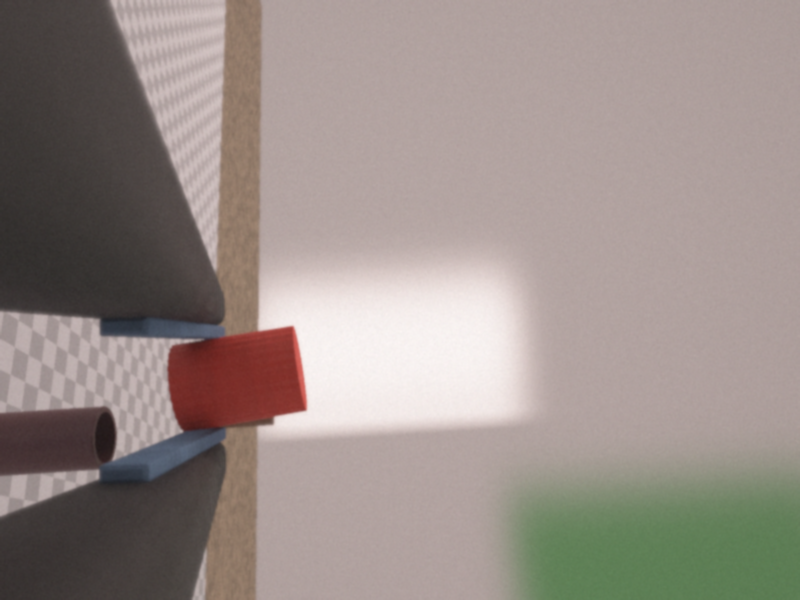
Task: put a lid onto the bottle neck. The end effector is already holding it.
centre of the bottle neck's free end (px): (105, 437)
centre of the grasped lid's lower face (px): (180, 388)
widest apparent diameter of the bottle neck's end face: 63 px
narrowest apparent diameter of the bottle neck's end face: 25 px
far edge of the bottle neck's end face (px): (117, 435)
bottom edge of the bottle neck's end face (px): (105, 469)
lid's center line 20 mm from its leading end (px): (299, 368)
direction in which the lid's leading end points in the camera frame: [-0.98, 0.16, -0.09]
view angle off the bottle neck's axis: 68.5 degrees
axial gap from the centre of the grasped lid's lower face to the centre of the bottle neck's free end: 12 mm
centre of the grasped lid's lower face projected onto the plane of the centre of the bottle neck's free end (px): (108, 392)
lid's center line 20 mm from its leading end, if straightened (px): (300, 380)

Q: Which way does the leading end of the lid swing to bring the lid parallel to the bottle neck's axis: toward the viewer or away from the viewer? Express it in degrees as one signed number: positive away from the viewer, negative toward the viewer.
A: 2.4

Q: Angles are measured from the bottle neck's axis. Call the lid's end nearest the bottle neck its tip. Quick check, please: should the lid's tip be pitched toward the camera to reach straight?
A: No

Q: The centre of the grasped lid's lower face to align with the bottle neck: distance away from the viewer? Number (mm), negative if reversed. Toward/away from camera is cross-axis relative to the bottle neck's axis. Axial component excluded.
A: -1

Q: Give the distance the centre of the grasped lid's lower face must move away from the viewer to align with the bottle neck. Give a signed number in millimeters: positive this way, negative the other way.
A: -1

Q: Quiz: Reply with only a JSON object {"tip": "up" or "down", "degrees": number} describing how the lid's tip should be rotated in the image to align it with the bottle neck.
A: {"tip": "up", "degrees": 6.3}

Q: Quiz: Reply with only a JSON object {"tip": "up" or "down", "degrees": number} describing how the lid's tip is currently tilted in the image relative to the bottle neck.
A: {"tip": "down", "degrees": 6.3}
